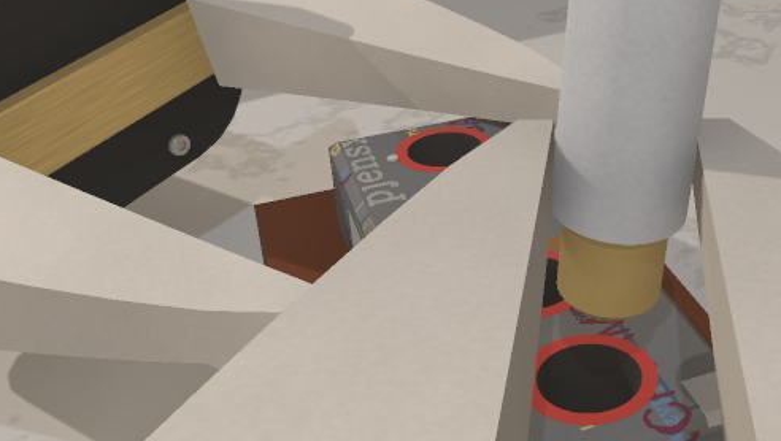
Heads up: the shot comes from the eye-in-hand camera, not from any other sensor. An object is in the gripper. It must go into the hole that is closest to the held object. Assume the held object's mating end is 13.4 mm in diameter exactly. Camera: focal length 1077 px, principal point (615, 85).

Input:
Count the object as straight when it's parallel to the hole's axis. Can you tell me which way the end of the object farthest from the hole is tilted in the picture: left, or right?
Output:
Right
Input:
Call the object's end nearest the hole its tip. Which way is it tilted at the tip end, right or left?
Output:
left
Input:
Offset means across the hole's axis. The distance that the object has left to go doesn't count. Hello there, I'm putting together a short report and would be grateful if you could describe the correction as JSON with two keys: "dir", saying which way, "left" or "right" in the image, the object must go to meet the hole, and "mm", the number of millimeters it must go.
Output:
{"dir": "left", "mm": 2.5}
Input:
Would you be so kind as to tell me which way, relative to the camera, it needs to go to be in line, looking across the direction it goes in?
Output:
Toward the camera
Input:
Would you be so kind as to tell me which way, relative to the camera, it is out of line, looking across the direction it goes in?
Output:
Away from the camera
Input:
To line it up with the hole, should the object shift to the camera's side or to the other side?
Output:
the camera's side
